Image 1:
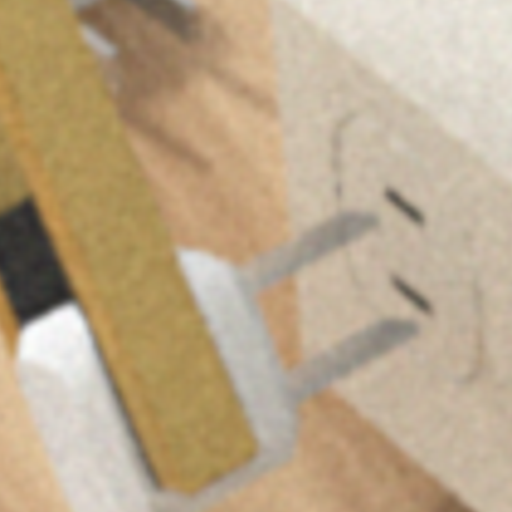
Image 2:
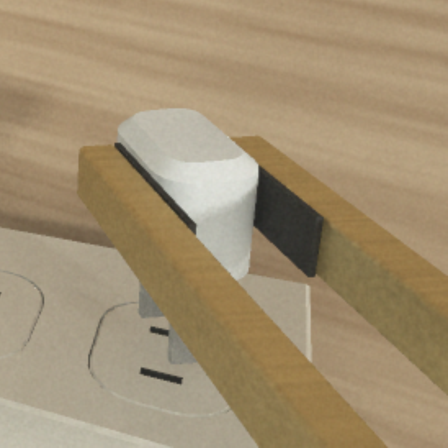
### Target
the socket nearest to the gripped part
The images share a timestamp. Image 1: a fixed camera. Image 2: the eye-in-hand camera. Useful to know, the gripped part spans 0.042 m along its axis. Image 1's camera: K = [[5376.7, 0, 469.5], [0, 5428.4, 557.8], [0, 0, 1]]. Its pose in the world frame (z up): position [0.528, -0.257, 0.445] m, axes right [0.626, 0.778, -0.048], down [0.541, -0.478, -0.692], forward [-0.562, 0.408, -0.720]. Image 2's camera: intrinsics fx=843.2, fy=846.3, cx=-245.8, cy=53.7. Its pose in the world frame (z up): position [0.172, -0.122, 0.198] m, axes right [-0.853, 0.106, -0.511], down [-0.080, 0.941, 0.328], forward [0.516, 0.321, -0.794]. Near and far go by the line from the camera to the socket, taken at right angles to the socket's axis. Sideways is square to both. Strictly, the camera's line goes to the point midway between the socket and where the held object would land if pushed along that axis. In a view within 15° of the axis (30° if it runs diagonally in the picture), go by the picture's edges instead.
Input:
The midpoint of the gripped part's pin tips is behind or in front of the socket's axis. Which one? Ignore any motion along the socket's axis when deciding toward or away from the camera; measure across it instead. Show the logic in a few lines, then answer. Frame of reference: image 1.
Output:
Image 1: leading end at (385, 269), socket at (408, 251)
Image 2: leading end at (171, 338), socket at (165, 353)
Let g be the gap along the axis, d the offset away from image 1's camera, and s the offset downward in image 1
s ≈ 0.5 mm
In image 1 it looks 3.0 mm out along the axis: 0.91 g + 0.43 d = 3.0
In image 2 it looks 0.8 mm across the axis (right is positive): 0.72 d - 0.7 s = 0.8
Solving: g = 2.5 mm, d = 1.6 mm
Final answer: Behind
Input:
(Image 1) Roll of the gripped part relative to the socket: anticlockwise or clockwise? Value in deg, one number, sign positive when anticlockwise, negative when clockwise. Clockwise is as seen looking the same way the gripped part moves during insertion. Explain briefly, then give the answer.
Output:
Across its leading end, its midline runs from (363, 209) to (408, 329)
Matched to the socket, that would run from (383, 219) to (388, 319)
So it's rolled about 30° anticlockwise
Final answer: 30
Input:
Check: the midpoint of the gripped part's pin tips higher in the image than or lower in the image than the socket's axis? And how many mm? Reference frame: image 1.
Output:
Lower, 0.5 mm
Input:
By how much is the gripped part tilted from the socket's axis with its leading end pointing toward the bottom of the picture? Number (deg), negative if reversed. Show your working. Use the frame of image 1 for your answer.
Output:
Leading end at (385, 269)
30 mm back along its center line: (159, 395)
If it were straight, that would be at (160, 401)
The difference has a component of 5.9 px toward the top of the picture
At about 9.65 px/mm, that's 5.9 / 9.65 = 0.6 mm
Its tail end leans asin(0.6 / 30) = 1° that way, so its leading end points toward the bottom of the picture
Final answer: 1
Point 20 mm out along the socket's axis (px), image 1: (259, 338)
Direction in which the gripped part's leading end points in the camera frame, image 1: [0.78, -0.46, 0.42]
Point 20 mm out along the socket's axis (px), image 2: (171, 259)
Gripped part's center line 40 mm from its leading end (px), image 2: (184, 142)
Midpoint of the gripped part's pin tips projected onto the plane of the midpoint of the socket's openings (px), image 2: (170, 349)
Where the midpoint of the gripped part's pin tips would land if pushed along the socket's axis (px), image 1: (404, 258)
